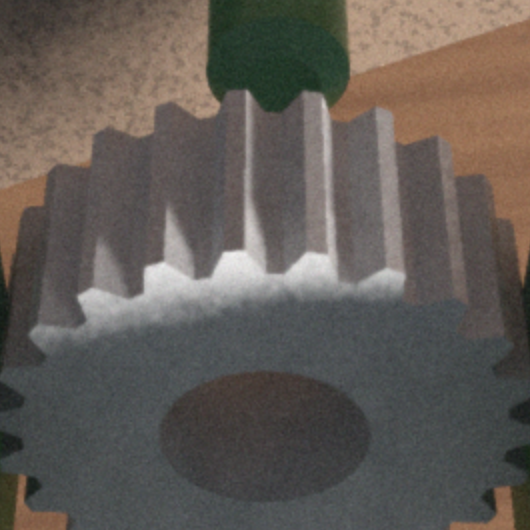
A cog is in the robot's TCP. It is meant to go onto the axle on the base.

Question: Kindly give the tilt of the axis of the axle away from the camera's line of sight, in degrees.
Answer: 42°

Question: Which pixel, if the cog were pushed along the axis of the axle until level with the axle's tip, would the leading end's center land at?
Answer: (264, 89)

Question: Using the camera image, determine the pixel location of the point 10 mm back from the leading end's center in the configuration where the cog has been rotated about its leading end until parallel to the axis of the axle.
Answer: (264, 401)

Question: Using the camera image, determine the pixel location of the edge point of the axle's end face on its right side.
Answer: (323, 90)

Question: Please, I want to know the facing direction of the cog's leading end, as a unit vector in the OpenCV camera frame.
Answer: [0.01, -0.69, 0.73]

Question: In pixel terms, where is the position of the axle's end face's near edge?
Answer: (278, 57)

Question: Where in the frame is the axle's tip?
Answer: (278, 91)

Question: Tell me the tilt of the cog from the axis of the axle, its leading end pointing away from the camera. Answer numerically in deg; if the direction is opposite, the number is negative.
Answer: 0

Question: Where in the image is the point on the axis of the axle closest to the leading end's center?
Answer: (280, 279)

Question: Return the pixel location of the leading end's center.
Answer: (264, 277)

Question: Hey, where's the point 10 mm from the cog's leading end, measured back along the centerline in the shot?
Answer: (264, 401)

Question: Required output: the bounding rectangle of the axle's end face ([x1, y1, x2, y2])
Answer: [233, 57, 323, 124]
